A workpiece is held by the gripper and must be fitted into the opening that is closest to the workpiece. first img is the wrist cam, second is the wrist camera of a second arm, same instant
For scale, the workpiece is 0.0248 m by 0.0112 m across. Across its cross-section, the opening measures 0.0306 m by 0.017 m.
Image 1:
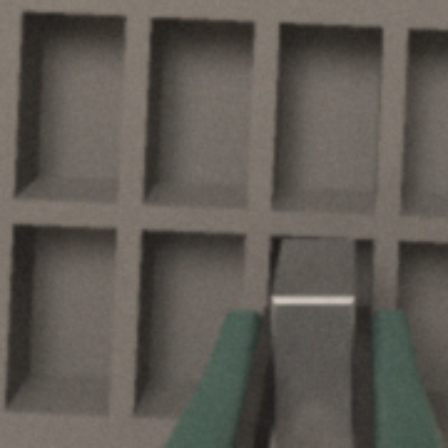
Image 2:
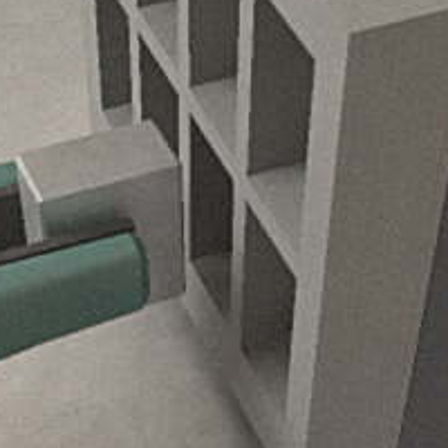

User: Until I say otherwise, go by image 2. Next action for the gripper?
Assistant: Twist the workpiece 2° clockwise, as seen from its tail end. Shift the workpiece 3.7 mm down in the image and 3.9 mm away from the camera. Then push it straight in.
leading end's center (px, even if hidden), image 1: (319, 317)
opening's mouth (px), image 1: (318, 331)
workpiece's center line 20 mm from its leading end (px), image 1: (313, 387)
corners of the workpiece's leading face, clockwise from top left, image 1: (287, 241), (351, 241), (351, 393), (287, 393)
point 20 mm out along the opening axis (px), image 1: (312, 400)
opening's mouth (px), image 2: (210, 224)
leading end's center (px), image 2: (171, 209)
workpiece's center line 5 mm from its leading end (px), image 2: (139, 217)
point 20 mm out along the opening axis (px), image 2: (86, 258)
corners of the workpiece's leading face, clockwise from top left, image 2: (156, 124), (182, 164), (185, 289), (161, 249)
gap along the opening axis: 6.4 mm
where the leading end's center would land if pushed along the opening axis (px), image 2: (210, 198)
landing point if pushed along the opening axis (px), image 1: (320, 298)
